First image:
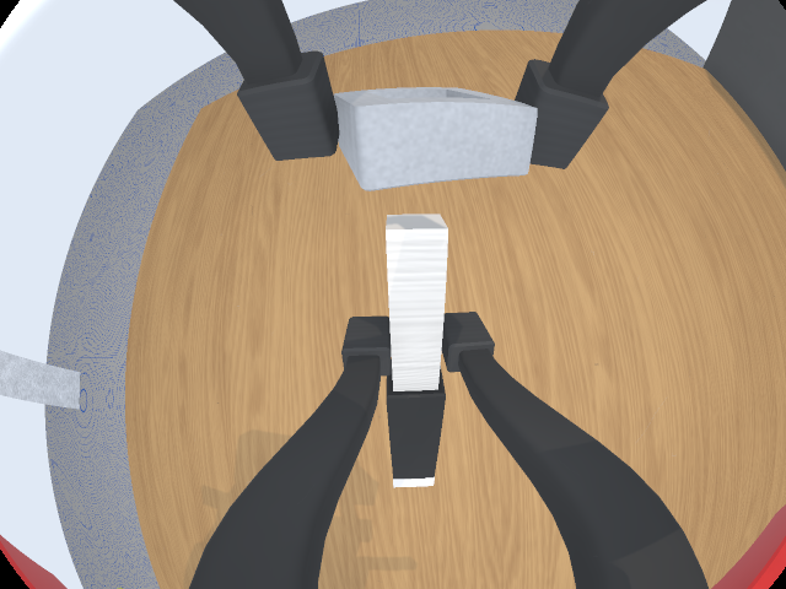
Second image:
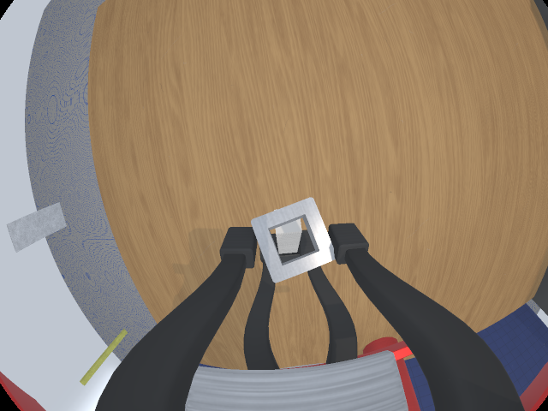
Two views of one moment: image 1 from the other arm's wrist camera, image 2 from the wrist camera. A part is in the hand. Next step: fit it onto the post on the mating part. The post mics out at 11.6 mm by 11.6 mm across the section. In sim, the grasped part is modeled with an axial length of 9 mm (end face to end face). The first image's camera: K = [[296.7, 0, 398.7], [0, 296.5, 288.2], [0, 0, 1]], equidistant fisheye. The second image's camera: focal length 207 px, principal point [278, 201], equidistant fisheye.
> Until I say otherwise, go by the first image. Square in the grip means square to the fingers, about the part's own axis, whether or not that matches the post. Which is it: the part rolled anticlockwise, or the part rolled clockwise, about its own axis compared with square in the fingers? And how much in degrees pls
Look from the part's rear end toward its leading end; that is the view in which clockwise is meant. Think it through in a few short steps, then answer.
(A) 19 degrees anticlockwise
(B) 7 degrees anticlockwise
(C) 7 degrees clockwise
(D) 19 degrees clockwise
Across its leading end, its midline runs from [347, 163] to [487, 150]
Square in the fingers, that would run from [348, 156] to [497, 158]
So it's rolled about 19° anticlockwise
Answer: A
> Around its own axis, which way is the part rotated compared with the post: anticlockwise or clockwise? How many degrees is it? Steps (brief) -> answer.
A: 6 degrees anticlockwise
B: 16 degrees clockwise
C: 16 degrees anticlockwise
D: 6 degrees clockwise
Across its leading end, its midline runs from [347, 163] to [487, 150]
Matched to the post, that would run from [347, 157] to [496, 156]
So it's rolled about 16° anticlockwise
Answer: C
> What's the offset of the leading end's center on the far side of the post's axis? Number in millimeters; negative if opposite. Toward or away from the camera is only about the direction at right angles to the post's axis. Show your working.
The first image: leading end at [423, 154], post at [415, 220]
The second image: leading end at [292, 240], post at [287, 220]
Let g be the gap along the axis, d the offset away from the first image's camera, and s the offset to the right in the first image
s ≈ 1.4 mm
In the first image it looks 9.9 mm out along the axis: 0.97 g + 0.26 d = 9.9
In the second image it looks -7.3 mm out along the axis: 0.37 g + 0.93 d + 0.03 s = -7.3
Solving: g = 13.8 mm, d = -13.4 mm
Answer: -13.4
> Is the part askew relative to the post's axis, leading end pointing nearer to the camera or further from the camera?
further
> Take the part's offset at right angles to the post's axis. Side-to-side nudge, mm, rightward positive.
-1.4 mm
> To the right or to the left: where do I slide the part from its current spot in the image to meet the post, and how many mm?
To the left, 1.4 mm
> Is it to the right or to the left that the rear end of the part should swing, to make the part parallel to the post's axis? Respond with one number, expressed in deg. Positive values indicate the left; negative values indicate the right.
+1
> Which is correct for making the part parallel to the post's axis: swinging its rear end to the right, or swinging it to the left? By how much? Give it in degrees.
1 degree left
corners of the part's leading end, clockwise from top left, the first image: [338, 145], [456, 134], [531, 176], [363, 193]
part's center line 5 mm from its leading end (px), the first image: [423, 121]
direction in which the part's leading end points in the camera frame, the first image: [0.02, 0.73, 0.68]
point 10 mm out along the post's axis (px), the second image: [287, 211]
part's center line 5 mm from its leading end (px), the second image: [293, 240]
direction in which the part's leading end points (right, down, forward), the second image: [0.02, 0.21, 0.98]
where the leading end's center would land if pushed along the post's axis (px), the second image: [291, 249]
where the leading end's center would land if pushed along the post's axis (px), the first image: [423, 242]
